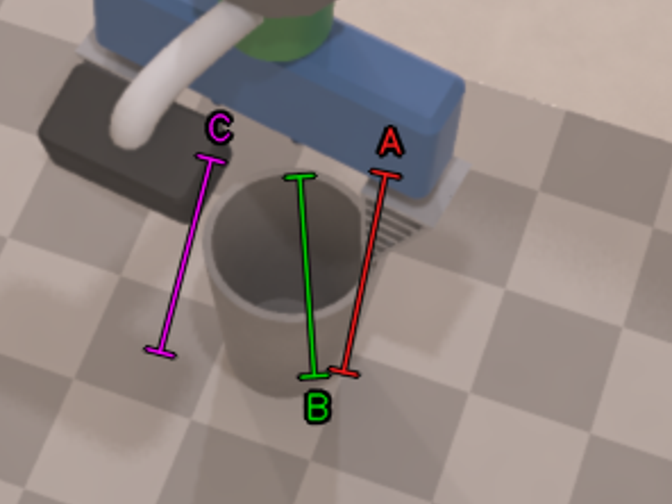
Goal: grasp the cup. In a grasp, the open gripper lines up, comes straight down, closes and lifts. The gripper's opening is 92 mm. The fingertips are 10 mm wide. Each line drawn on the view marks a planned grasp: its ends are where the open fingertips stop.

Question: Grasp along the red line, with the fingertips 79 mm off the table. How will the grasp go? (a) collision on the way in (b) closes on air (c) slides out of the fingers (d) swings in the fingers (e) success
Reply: c
